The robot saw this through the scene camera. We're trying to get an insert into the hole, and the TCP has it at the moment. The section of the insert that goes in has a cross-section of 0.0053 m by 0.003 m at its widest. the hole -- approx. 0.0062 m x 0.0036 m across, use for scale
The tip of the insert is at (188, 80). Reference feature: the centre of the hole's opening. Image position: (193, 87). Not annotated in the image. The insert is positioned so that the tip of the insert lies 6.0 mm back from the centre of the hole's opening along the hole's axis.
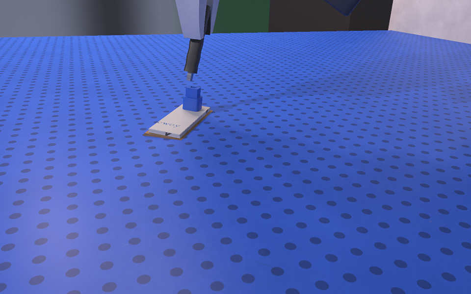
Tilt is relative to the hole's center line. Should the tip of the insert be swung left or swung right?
It should be swung right.
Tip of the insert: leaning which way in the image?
Left
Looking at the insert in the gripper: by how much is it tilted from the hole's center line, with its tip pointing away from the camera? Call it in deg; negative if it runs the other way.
-12
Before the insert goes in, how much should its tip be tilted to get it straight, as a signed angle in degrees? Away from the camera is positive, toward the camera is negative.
+12°
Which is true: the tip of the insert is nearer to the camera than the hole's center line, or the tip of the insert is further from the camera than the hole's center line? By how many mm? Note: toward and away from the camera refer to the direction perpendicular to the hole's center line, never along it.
Hard to tell from this view: probably between 8.0 mm nearer and 6.0 mm further. I'd look again from closer, or from another side.
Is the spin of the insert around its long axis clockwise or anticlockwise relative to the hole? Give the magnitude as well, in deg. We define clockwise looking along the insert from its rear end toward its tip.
Hard to tell from this view: probably between 19 deg clockwise and 56 deg anticlockwise. A closer look or another angle would help.
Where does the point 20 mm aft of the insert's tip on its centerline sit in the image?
(193, 57)
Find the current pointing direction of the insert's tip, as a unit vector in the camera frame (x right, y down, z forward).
[-0.23, 0.95, 0.19]
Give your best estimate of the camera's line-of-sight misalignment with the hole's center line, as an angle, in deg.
74 deg
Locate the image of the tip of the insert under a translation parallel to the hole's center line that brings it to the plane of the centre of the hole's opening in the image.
(188, 87)
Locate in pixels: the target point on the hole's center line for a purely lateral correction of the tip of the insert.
(193, 80)
